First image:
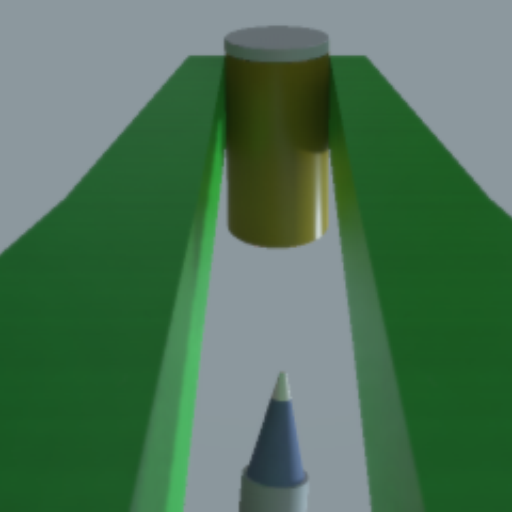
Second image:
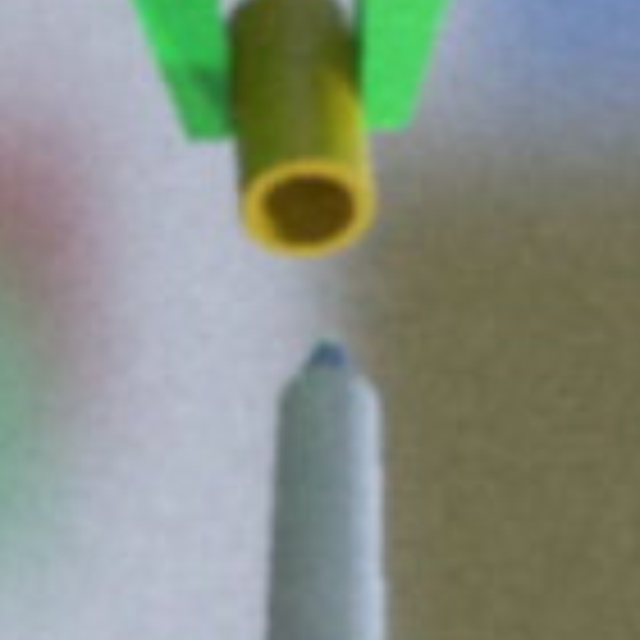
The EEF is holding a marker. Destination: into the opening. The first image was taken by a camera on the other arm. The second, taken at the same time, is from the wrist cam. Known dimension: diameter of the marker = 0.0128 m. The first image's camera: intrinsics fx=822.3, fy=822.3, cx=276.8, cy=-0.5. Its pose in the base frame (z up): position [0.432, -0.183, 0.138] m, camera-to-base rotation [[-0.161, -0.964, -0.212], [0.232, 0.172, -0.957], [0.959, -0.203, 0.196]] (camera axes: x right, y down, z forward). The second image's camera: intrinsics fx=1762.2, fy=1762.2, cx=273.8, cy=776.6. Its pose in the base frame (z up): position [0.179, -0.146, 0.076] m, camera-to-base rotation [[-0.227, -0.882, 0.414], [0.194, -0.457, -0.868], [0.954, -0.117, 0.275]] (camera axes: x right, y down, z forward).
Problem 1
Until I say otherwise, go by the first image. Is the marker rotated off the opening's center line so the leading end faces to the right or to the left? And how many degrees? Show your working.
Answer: Leading end at (283,372)
20 mm back along its center line: (274,483)
If it were straight, that would be at (283,463)
The difference has a component of 8.7 px to the left
At about 5.15 px/mm, that's 8.7 / 5.15 = 1.7 mm
Its rear end leans asin(1.7 / 20) = 5° that way, so its leading end points to the right
Final answer: right, 5°
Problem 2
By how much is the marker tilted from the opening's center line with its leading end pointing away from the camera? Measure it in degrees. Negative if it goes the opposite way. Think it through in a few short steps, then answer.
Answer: Leading end at (283,372)
20 mm back along its center line: (274,483)
If it were straight, that would be at (283,463)
The difference has a component of 24.9 px nearer to the camera
At about 3.83 px/mm, that's 24.9 / 3.83 = 6.5 mm
Its rear end leans asin(6.5 / 20) = 19° that way, so its leading end points further from the camera
Final answer: 19
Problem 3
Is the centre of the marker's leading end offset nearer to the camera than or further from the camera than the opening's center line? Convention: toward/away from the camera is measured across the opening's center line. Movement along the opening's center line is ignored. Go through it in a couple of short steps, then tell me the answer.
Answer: The first image: leading end at (283,372), opening at (277,225)
The second image: leading end at (328,334), opening at (306,211)
Let g be the gap along the axis, d the offset away from the first image's camera, and s the offset to the right in the first image
s ≈ 0.9 mm
In the first image it looks 27.5 mm out along the axis: 0.9 g - 0.43 d = 27.5
In the second image it looks 16.1 mm out along the axis: 0.71 g + 0.7 d + 0.04 s = 16.1
Solving: g = 28.0 mm, d = -5.4 mm
Final answer: nearer
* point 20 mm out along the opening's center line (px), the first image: (278,319)
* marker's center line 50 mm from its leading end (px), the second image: (324,560)
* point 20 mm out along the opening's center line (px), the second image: (317,317)
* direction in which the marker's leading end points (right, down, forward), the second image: [0.03, -0.70, 0.72]
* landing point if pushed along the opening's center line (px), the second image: (311,182)
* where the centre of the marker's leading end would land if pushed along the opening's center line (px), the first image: (282,238)
